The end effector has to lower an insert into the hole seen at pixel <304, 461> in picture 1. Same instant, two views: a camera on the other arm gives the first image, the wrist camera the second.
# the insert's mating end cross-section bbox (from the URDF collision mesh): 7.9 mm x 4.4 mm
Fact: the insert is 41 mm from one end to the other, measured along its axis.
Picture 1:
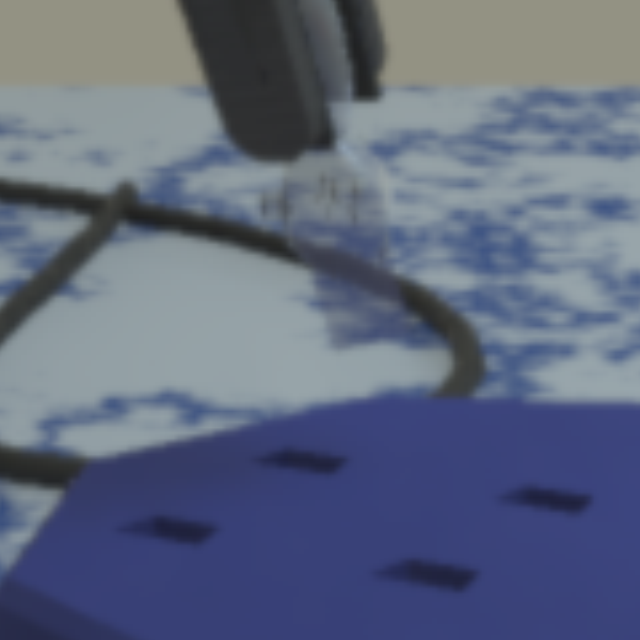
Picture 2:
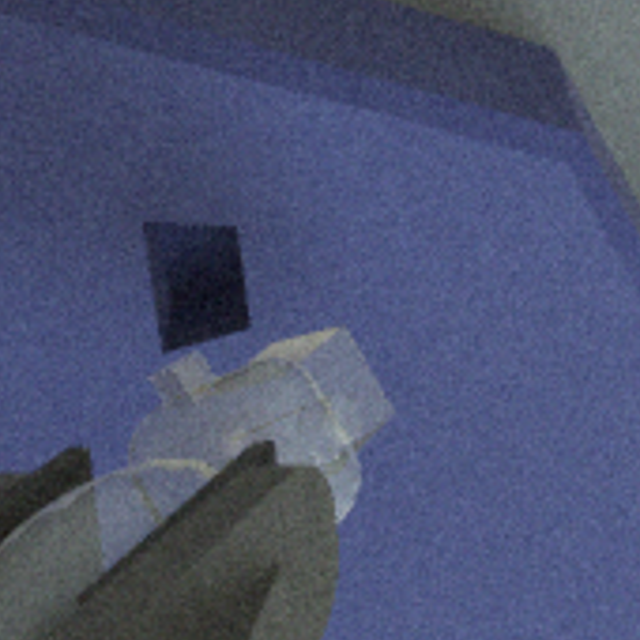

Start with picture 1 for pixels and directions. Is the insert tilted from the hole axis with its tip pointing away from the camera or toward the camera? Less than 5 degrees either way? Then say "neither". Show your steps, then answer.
If it were straight, the insert would be seen about 76° from end-on
It's seen about 63° from end-on
Its back end leans 76 - 63 = 13° toward the camera, so its tip points away from the camera
Answer: away
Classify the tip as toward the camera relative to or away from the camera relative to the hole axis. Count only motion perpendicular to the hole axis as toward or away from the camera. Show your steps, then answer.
Picture 1: tip at [375, 333], hole at [304, 461]
Picture 2: tip at [339, 382], hole at [198, 283]
Let g be the gap along the axis, d the offset away from picture 1's camera, and s the offset to the right in picture 1
s ≈ 7.0 mm
In picture 1 it looks 12.1 mm out along the axis: 0.96 g + 0.29 d = 12.1
In picture 2 it looks 4.9 mm out along the axis: 0.36 g - 0.67 d + 0.65 s = 4.9
Solving: g = 11.0 mm, d = 5.4 mm
Answer: away
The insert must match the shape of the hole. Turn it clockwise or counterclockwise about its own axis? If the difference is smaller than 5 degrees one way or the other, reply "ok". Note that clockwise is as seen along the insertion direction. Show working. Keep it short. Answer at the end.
Across its tip, its midline runs from [336, 341] to [414, 325]
Matched to the hole, that would run from [340, 332] to [410, 334]
So it's rolled about 24° counterclockwise
Answer: clockwise
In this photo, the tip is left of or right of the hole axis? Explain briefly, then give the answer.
Tip at [375, 333], hole at [304, 461]
Gap along the axis ≈ 11.0 mm
Pushed straight in, it lands at [376, 444]
Its miss has a component of 72.5 px right
Scale that way ≈ 10.32 px/mm
Offset = 72.5 / 10.32 = 7.0 mm
Answer: right
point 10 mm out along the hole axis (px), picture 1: [302, 359]
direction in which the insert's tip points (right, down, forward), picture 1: [0.23, 0.80, 0.56]
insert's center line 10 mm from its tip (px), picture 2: [275, 440]
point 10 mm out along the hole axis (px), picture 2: [187, 342]
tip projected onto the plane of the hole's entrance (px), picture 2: [340, 315]
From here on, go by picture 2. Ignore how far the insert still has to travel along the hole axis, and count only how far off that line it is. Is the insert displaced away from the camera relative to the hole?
Yes
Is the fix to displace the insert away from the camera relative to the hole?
No
